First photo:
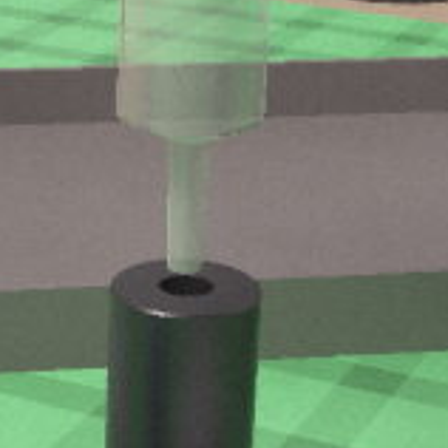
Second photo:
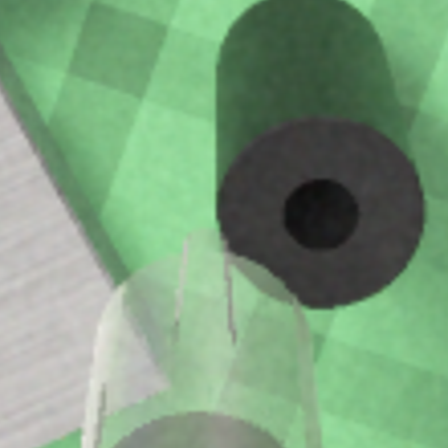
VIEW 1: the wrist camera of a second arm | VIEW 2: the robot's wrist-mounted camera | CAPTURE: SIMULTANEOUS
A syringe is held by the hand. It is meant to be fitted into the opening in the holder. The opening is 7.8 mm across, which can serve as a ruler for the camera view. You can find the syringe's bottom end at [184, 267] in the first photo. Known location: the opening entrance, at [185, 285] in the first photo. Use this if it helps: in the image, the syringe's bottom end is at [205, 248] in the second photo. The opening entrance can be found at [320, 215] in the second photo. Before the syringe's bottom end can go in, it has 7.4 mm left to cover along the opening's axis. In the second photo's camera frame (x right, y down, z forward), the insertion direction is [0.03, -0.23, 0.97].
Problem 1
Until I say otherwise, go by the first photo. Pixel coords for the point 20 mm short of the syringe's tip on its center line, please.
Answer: [190, 123]
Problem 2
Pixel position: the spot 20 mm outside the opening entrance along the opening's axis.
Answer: [192, 149]
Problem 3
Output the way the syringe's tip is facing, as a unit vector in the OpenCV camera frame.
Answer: [-0.01, 0.94, 0.33]
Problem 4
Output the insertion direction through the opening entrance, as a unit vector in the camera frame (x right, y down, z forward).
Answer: [-0.01, 0.94, 0.33]
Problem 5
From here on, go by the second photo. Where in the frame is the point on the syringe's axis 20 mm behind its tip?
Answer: [203, 345]
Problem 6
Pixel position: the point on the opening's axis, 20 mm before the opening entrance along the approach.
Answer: [332, 304]
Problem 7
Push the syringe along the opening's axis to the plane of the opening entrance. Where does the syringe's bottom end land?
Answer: [206, 218]
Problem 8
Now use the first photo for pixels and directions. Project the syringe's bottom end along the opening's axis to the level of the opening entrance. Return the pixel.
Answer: [182, 318]
